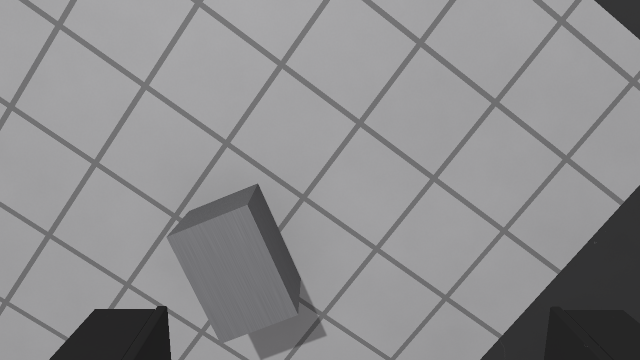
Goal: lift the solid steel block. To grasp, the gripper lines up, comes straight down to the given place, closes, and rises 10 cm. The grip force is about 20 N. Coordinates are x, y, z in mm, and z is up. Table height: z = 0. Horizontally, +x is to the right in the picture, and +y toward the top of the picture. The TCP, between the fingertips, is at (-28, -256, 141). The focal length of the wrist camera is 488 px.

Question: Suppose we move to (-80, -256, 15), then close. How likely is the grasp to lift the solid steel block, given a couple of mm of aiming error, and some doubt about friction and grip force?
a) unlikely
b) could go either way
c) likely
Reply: b

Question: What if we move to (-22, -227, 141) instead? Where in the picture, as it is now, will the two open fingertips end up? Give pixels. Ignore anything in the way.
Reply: (191, 231) and (587, 232)

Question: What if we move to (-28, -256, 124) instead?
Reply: (189, 307) and (516, 308)

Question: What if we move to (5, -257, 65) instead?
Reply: (312, 236) and (541, 237)

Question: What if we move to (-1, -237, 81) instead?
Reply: (295, 200) and (551, 201)

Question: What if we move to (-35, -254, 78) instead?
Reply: (202, 241) and (449, 241)
